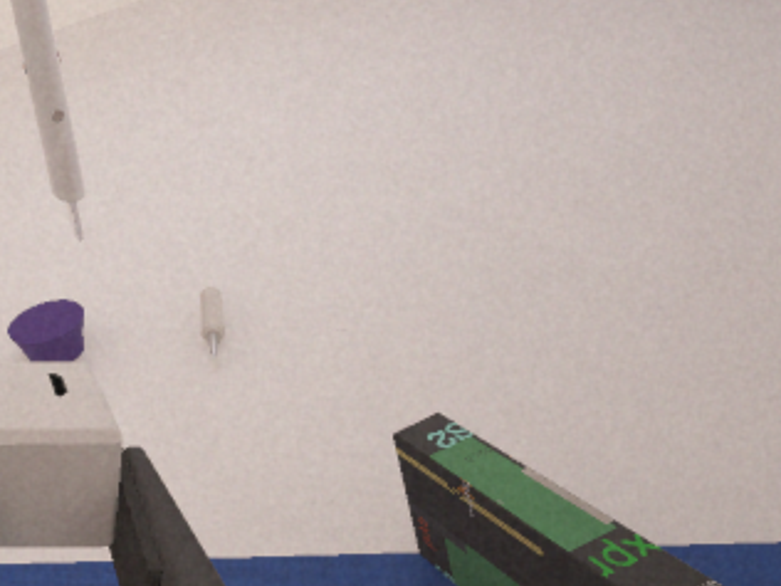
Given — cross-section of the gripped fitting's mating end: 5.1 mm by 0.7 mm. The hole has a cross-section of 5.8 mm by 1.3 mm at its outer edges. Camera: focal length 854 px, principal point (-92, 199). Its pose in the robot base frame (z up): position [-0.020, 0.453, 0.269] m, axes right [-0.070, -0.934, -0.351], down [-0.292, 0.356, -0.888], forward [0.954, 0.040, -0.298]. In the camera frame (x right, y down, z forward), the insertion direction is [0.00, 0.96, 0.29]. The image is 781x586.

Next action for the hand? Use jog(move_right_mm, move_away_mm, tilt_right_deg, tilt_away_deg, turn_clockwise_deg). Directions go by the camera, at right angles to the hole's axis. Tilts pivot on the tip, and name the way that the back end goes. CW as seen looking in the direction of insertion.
jog(-1.3, 14.7, 14, 2, -1)
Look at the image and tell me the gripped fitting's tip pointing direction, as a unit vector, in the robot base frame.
[-0.04, 0.11, -0.99]
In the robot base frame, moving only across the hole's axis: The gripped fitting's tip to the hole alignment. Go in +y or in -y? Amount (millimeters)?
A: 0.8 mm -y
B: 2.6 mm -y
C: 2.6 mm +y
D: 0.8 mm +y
B
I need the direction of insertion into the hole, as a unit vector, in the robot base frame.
[0.00, 0.35, -0.94]
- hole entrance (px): (58, 384)
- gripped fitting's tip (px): (77, 235)
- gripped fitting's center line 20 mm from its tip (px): (39, 52)
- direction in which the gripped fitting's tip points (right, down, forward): [0.25, 0.93, 0.26]
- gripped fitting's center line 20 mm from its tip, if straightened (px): (89, 46)
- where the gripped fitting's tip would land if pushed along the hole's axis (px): (65, 447)
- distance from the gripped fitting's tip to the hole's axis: 14.8 mm
